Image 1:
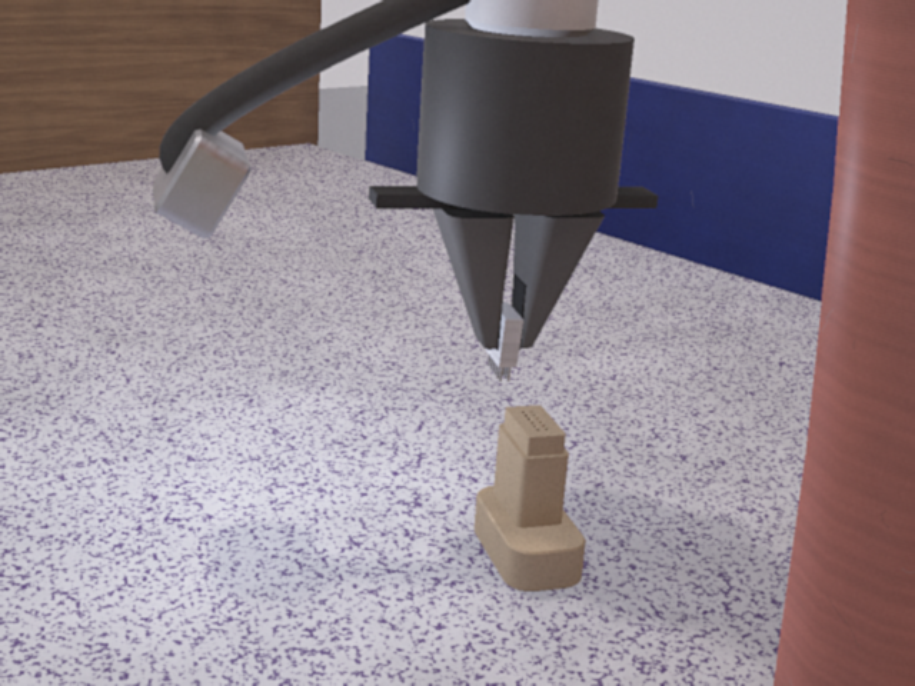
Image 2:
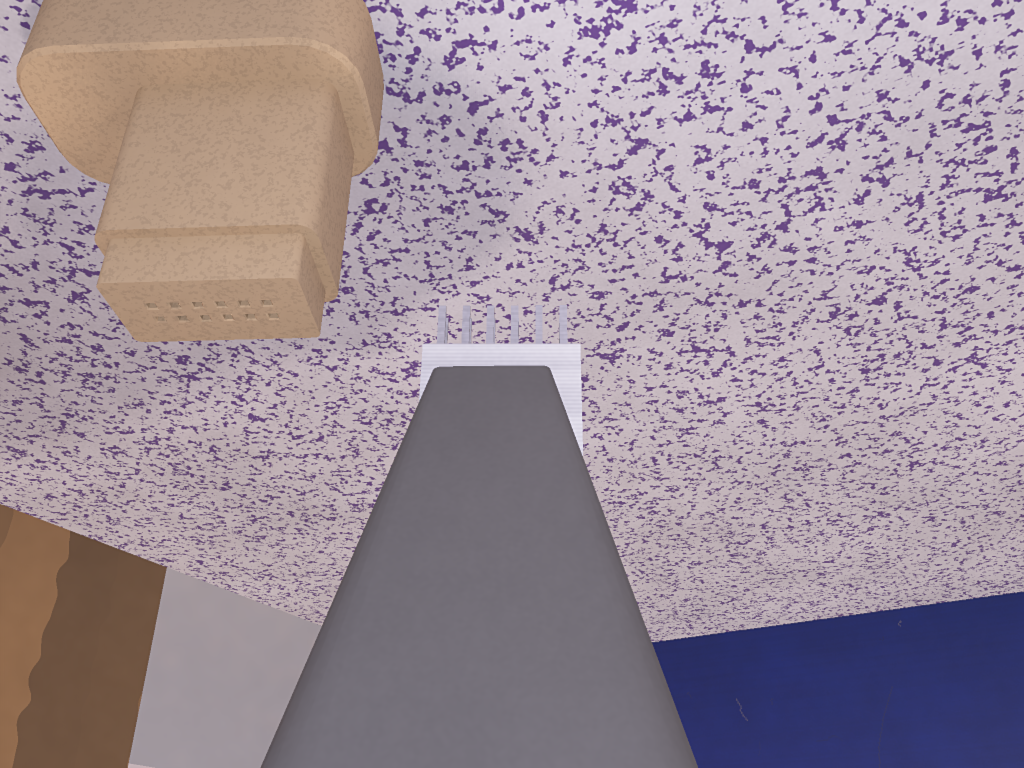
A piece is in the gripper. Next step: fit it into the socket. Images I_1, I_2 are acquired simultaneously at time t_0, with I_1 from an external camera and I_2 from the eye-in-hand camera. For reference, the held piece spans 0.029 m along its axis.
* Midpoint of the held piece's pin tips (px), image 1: (498, 373)
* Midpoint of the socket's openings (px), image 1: (535, 420)
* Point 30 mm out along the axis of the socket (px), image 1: (541, 350)
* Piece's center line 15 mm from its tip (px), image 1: (502, 341)
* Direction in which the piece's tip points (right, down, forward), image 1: [-0.11, 0.93, 0.34]
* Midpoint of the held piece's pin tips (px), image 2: (503, 313)
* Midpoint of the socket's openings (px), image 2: (212, 311)
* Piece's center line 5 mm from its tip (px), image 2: (502, 343)
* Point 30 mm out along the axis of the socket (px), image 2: (176, 494)
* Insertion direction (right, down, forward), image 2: [0.00, -0.86, 0.51]
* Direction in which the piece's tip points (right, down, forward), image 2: [0.01, -0.89, 0.47]
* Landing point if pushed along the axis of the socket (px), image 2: (503, 298)
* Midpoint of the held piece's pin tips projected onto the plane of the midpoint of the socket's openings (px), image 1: (497, 379)
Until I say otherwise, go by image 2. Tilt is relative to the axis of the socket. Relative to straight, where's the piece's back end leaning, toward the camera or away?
It's leaning away from the camera.
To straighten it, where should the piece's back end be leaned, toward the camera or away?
It should be leaned toward the camera.
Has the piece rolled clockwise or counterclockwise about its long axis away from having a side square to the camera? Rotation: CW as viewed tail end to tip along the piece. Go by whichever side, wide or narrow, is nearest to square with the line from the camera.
Counterclockwise
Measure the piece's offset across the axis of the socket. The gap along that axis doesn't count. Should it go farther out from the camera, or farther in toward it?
Farther out from the camera, 12 mm.
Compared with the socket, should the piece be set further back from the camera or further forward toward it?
Further back
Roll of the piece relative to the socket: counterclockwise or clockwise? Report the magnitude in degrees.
1° clockwise
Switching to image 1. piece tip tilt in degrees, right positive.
-3
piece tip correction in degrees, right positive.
3
